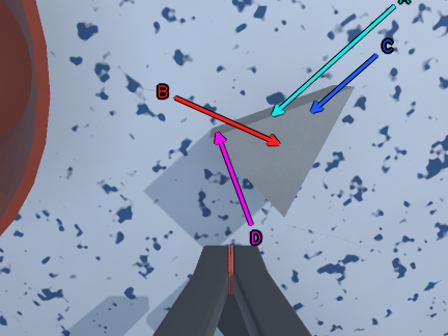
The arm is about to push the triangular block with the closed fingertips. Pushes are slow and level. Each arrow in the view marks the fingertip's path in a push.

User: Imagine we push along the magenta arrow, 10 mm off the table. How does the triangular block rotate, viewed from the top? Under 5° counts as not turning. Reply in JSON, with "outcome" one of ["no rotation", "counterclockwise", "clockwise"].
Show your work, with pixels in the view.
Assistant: The push goes from (251, 224) to (217, 133).
In the view, it goes mostly up.
The center of mass is at (276, 143).
The push's line passes left of the center of mass.
Pushing up, left of the center of mass, turns it clockwise.
Answer: {"outcome": "clockwise"}
